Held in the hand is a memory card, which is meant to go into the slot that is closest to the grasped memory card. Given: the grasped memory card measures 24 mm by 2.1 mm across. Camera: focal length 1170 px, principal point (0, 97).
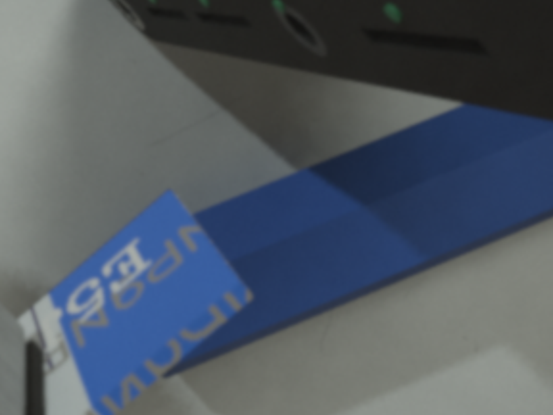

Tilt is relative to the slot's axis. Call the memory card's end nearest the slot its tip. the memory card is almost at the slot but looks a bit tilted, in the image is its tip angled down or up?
its tip is angled down.
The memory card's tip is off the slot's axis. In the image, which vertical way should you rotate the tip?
Up
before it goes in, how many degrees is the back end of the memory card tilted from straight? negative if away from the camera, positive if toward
-7°
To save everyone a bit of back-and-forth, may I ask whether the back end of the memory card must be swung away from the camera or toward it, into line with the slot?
Toward
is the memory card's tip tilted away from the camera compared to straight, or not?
no
